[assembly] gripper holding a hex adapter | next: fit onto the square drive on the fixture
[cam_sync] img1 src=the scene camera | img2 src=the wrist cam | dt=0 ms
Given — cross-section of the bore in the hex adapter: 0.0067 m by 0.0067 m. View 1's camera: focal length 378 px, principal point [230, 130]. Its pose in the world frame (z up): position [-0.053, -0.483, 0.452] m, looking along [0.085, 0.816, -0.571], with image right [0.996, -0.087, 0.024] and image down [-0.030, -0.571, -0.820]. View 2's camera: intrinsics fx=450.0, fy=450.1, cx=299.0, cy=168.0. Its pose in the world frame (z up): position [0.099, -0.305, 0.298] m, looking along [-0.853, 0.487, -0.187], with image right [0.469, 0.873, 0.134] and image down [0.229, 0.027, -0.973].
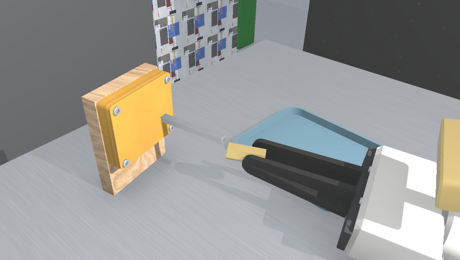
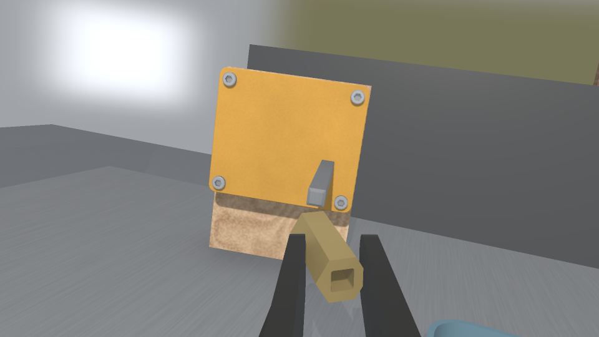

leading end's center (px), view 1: [227, 150]
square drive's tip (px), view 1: [224, 140]
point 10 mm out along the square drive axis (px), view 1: [234, 143]
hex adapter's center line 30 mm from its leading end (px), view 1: [261, 157]
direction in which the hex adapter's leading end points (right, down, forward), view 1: [-0.98, -0.18, 0.07]
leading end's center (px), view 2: [312, 229]
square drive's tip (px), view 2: [315, 198]
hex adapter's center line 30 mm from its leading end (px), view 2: [338, 274]
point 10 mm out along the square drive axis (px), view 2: [313, 205]
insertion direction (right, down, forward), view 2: [0.12, -0.17, 0.98]
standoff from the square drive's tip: 2.6 mm
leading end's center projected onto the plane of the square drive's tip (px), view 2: [312, 227]
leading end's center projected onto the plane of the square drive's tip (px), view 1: [224, 149]
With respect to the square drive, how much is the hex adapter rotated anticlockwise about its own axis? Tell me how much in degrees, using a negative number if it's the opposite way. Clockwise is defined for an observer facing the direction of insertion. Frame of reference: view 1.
9
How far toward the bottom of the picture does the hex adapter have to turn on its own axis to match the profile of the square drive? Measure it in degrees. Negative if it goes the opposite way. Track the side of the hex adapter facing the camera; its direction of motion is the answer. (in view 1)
-9
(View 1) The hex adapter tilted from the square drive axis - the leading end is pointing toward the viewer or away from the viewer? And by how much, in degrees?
toward, 20°
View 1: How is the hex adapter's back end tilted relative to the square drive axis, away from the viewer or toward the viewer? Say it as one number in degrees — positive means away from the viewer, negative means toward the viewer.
20
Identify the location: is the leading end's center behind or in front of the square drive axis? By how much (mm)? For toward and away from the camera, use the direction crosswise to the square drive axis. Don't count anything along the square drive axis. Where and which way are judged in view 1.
behind, 7.4 mm
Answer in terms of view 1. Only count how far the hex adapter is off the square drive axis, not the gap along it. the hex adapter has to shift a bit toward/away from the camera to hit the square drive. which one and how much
toward, 7.4 mm
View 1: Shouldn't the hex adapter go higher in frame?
Yes
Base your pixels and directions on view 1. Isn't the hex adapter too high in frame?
No
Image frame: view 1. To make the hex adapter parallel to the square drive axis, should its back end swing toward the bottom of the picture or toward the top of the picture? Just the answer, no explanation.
down
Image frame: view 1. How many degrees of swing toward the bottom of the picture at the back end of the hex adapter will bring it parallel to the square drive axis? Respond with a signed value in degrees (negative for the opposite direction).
10
